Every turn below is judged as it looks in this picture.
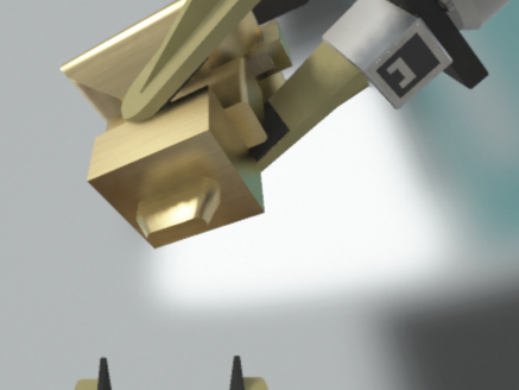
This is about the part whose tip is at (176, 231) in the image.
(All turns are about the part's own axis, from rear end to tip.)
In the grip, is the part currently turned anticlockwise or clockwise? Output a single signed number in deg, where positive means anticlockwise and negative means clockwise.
-16.4

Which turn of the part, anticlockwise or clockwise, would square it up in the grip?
Anticlockwise
